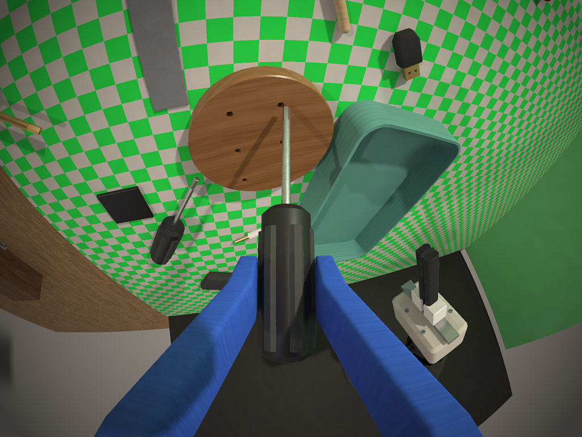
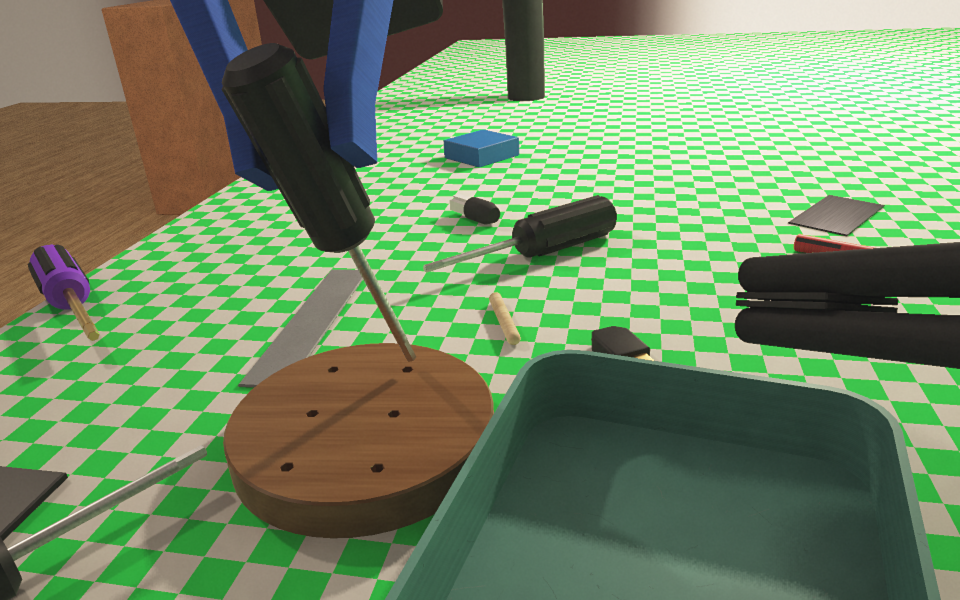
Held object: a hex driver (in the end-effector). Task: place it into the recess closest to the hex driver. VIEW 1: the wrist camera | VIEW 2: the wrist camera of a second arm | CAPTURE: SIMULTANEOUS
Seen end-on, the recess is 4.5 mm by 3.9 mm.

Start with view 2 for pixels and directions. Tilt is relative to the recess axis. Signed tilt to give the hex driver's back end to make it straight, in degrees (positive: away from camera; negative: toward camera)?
+11.8°
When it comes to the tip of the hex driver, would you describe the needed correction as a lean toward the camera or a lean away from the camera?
Toward
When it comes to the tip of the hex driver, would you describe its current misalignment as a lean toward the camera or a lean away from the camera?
Away
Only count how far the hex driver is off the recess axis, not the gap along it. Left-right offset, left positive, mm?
-2 mm
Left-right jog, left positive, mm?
2 mm
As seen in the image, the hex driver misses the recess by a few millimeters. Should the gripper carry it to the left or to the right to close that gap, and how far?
To the left, 2 mm
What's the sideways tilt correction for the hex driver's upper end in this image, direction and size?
Right, 16.0°
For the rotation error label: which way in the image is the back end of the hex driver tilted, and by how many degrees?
Left, 16.0°
